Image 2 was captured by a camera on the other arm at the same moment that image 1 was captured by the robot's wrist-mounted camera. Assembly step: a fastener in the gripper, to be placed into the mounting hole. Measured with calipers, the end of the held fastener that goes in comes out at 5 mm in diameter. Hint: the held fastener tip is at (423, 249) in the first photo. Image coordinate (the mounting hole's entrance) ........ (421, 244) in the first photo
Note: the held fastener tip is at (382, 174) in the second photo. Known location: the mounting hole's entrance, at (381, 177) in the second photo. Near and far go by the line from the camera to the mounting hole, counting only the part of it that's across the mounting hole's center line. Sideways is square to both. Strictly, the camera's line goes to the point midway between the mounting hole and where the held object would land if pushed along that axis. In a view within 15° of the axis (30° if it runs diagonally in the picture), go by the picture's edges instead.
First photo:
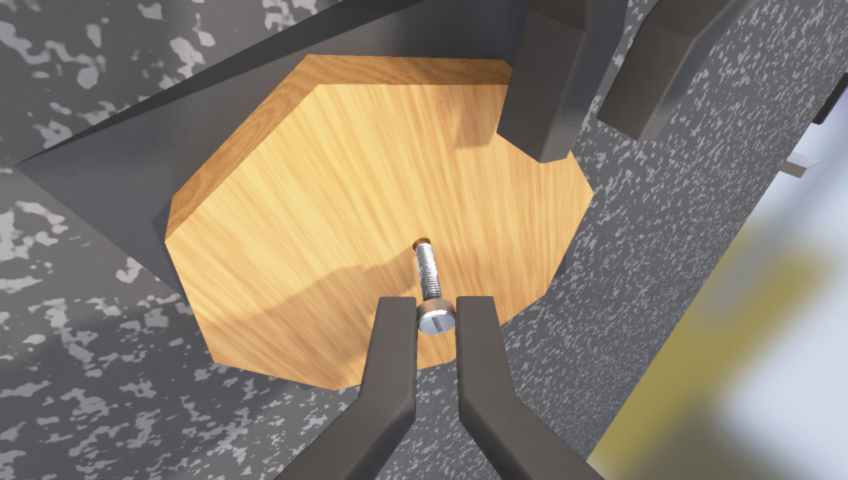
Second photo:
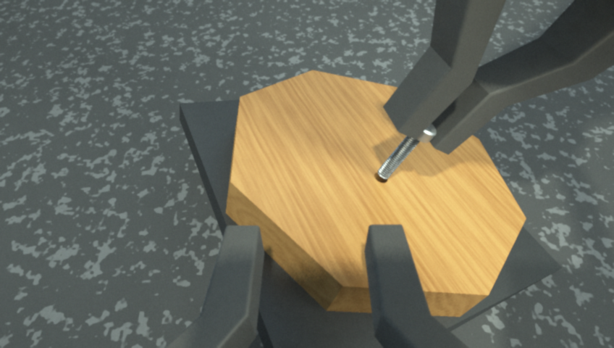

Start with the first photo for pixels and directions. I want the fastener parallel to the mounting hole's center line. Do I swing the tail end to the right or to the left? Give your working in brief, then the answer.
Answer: Tip at (423, 249)
20 mm back along its center line: (434, 306)
If it were straight, that would be at (449, 303)
The difference has a component of 15.2 px to the left
At about 4.05 px/mm, that's 15.2 / 4.05 = 3.8 mm
Its tail end leans asin(3.8 / 20) = 11° that way, so its tip points to the right
Answer: right
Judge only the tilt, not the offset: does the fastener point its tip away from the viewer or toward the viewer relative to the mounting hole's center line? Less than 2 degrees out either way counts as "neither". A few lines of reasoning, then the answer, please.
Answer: If it were straight, the fastener would be seen about 48° from end-on
It's seen about 45° from end-on
Its tail end leans 48 - 45 = 3° toward the viewer, so its tip points away from the viewer
Answer: away
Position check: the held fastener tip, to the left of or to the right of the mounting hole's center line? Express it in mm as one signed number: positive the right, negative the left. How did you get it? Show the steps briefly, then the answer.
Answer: Tip at (423, 249), mounting hole at (421, 244)
Gap along the axis ≈ 1.9 mm
Pushed straight in, it lands at (421, 244)
Its miss has a component of 0.2 px to the right
Scale that way ≈ 3.51 px/mm
Offset = 0.2 / 3.51 = 0.1 mm
Answer: 0.1
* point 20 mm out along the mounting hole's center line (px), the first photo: (446, 297)
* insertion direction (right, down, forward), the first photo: [-0.33, -0.66, 0.68]
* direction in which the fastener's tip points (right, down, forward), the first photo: [-0.14, -0.69, 0.71]
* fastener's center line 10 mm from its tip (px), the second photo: (398, 156)
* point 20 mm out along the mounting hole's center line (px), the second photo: (403, 138)
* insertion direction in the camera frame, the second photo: [-0.25, 0.68, 0.69]
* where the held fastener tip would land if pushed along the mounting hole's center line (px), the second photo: (380, 177)
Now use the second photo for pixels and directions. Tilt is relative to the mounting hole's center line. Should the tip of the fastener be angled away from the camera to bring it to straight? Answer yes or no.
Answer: yes
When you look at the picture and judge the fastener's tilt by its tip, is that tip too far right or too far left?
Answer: The tip is too far left.
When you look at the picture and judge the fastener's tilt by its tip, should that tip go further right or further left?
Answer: The tip should go further right.
